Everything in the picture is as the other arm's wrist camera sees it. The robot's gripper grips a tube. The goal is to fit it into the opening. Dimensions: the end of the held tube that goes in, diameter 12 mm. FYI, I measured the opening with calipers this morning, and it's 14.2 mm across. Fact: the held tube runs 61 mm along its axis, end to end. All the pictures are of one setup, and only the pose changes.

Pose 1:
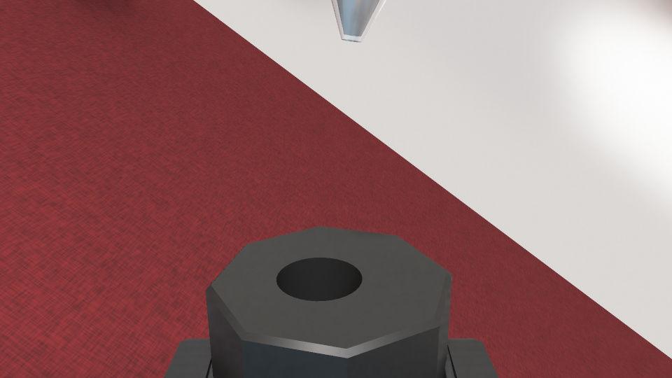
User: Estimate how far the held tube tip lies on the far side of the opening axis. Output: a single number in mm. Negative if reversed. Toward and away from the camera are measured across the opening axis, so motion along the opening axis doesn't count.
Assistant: 1
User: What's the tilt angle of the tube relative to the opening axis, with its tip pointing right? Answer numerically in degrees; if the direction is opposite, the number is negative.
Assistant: -7.7
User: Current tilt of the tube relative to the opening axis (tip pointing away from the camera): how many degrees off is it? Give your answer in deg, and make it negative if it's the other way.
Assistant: -5.7
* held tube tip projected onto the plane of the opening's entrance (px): (350, 274)
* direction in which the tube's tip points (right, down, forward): [-0.13, 0.95, 0.29]

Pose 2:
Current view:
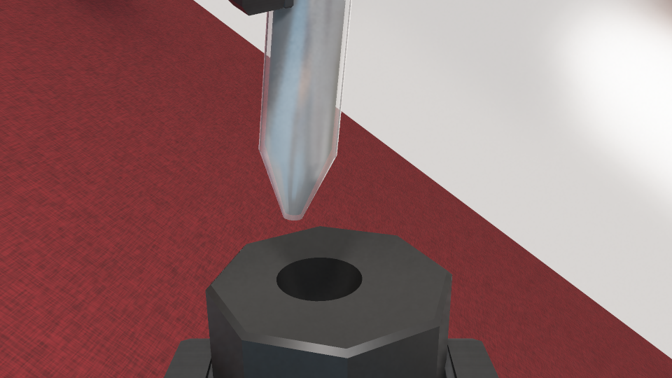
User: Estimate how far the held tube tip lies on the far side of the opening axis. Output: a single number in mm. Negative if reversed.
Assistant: 0
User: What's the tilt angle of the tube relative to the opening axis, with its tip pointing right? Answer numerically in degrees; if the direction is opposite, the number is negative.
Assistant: -5.8
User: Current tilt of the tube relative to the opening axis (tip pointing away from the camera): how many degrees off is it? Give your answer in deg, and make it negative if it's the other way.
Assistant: -4.4
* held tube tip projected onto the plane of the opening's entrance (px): (294, 280)
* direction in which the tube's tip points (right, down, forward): [-0.09, 0.95, 0.31]

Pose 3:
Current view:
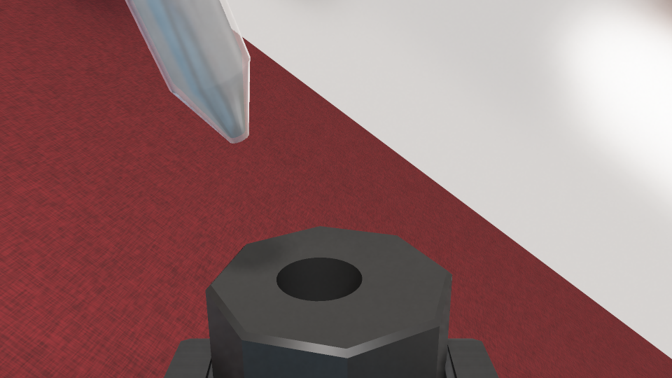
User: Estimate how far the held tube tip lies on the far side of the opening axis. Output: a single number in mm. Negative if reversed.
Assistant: -3
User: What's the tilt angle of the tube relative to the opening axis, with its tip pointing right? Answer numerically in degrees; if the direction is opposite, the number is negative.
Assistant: 18.5
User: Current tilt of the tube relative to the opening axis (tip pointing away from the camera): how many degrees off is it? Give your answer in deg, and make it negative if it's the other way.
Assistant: 7.9
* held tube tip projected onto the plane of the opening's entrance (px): (248, 290)
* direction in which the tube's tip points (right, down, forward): [0.31, 0.81, 0.50]
